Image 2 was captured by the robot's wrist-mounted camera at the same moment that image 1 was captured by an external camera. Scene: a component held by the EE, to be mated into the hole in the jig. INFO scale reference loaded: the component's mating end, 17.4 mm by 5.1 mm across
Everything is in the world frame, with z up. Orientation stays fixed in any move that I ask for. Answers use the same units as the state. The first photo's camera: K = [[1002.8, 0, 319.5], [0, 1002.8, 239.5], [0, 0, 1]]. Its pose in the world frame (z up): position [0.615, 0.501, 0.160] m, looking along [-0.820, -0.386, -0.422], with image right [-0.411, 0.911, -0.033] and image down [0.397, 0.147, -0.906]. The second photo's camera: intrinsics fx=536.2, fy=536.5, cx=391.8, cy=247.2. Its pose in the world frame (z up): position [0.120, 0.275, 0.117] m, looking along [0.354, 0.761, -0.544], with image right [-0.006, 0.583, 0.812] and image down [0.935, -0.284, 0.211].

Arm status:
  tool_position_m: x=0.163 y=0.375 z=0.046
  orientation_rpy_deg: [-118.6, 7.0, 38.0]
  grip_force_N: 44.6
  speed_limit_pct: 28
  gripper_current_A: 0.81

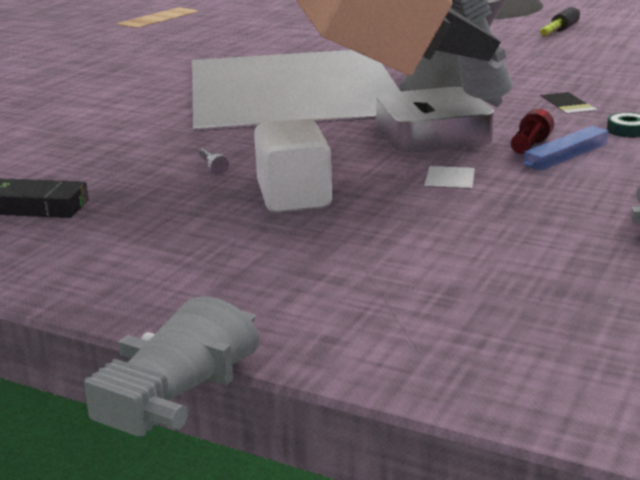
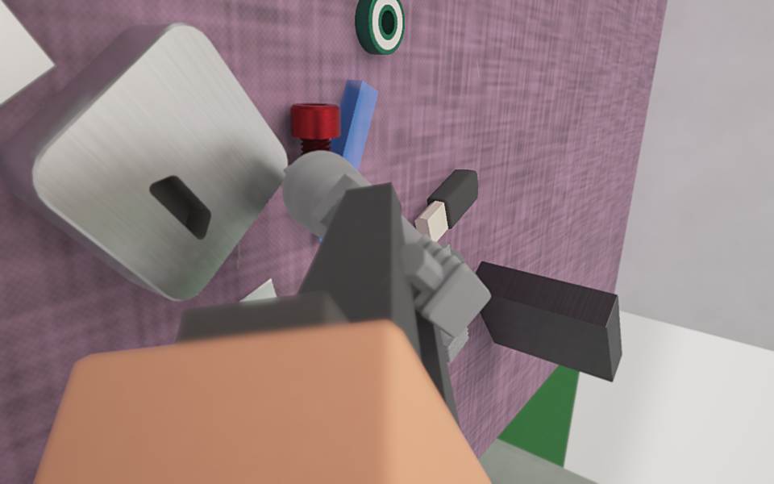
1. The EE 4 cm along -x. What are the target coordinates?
x=0.123 y=0.375 z=0.046
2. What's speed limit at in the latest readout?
28%
